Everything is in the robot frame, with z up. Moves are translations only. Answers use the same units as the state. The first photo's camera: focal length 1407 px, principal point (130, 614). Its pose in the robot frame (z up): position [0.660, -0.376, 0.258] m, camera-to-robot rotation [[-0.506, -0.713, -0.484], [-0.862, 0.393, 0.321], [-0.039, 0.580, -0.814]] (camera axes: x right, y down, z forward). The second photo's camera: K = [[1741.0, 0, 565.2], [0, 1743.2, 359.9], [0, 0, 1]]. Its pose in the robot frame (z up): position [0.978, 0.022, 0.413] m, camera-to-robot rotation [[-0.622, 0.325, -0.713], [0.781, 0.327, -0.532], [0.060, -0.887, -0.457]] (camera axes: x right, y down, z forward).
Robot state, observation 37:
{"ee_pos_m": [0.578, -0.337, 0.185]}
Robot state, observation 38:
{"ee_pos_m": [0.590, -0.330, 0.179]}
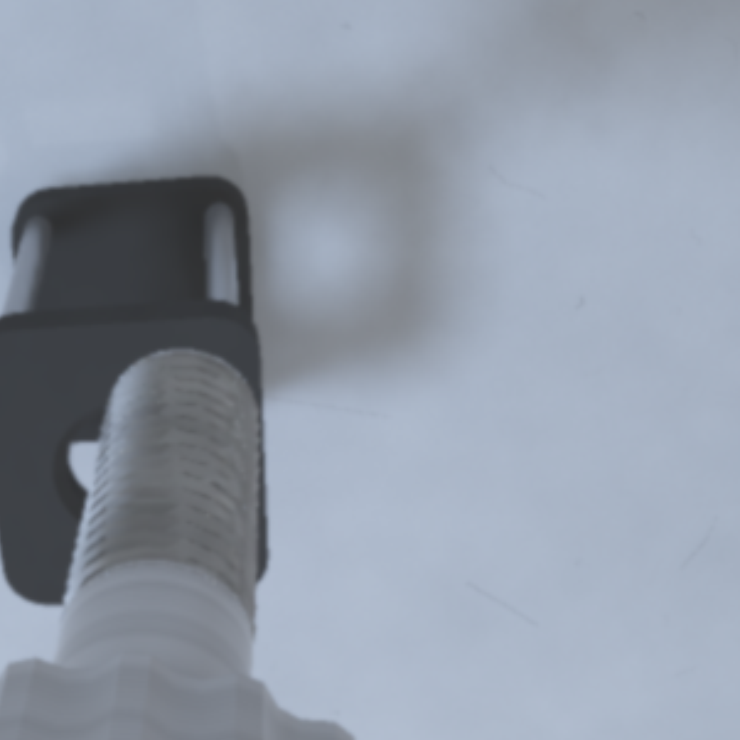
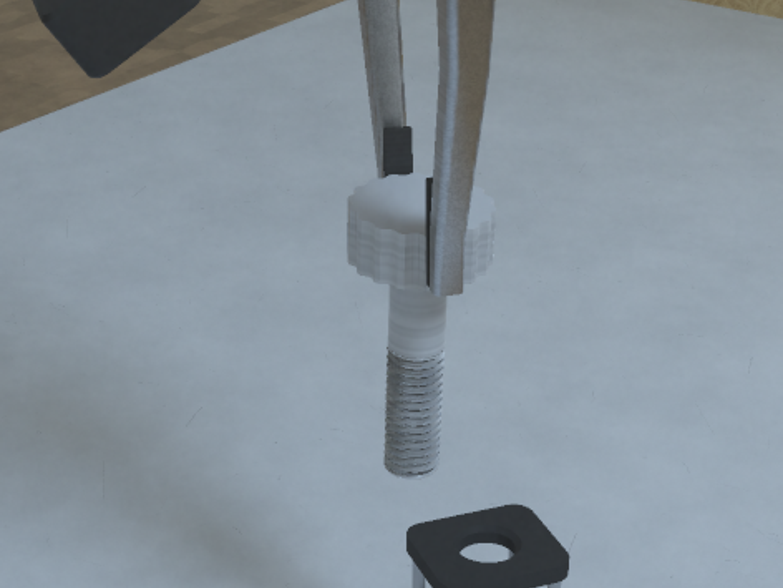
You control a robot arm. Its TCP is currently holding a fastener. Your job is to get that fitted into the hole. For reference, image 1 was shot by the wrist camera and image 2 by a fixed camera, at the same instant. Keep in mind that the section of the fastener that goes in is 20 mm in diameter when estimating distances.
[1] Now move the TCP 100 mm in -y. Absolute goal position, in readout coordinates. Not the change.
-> [0.590, -0.430, 0.179]
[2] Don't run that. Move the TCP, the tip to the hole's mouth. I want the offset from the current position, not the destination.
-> [-0.019, 0.020, -0.033]
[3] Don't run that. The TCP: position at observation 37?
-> [0.578, -0.337, 0.185]
